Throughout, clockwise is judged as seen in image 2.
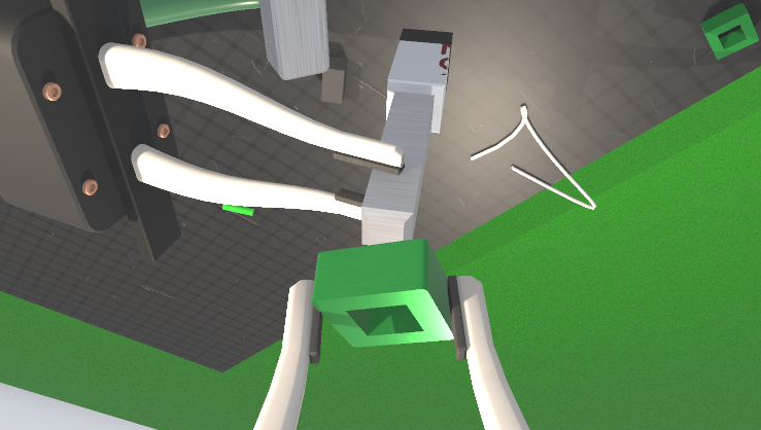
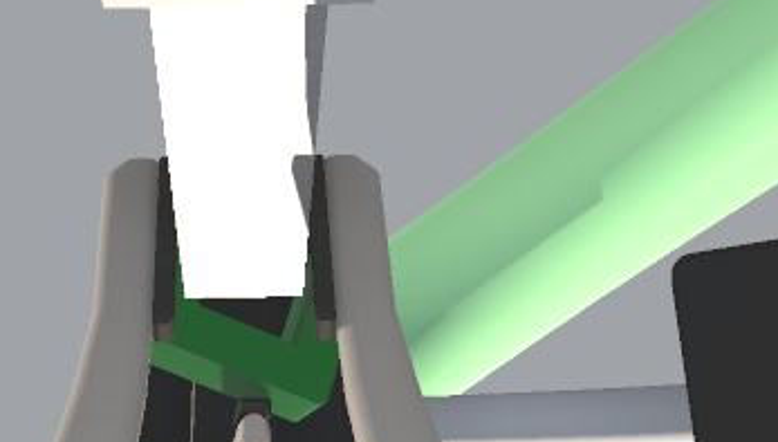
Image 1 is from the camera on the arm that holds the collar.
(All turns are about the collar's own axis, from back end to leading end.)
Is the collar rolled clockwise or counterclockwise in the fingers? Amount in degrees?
clockwise, 18.1°

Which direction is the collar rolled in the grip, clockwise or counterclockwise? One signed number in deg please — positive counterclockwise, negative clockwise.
-18.1
